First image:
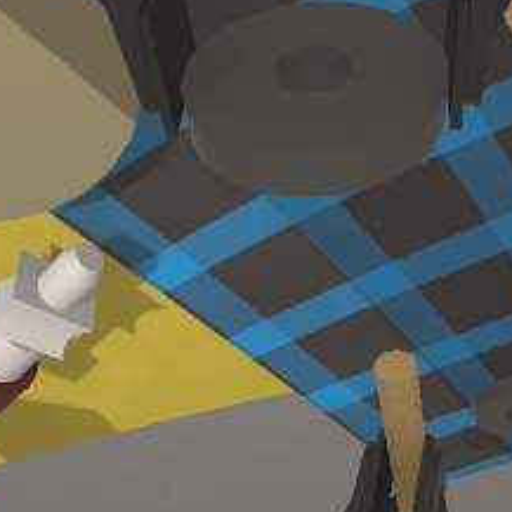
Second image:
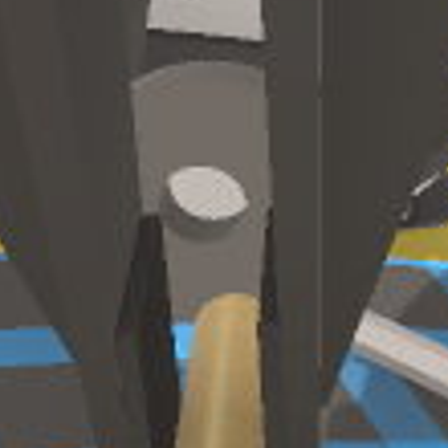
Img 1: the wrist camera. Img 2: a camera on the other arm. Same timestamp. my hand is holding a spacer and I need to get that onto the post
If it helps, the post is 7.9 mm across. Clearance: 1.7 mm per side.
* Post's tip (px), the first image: (395, 366)
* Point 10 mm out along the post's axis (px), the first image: (389, 329)
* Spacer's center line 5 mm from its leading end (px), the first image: (315, 86)
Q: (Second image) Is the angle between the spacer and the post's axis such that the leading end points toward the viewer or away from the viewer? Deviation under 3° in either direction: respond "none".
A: Away
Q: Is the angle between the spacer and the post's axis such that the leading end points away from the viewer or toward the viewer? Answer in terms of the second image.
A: Away
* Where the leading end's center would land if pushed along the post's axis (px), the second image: (171, 352)
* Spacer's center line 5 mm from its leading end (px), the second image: (208, 191)
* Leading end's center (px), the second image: (201, 204)
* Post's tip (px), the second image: (235, 329)
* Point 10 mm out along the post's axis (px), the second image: (238, 296)
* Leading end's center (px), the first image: (317, 112)
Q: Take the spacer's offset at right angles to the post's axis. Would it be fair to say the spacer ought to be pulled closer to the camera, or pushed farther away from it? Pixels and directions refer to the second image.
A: pulled
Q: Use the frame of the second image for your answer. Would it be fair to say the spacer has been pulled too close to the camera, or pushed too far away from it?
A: pushed
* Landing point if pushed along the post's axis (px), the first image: (364, 355)
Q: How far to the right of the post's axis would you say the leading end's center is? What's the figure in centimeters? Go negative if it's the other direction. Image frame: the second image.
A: -0.58
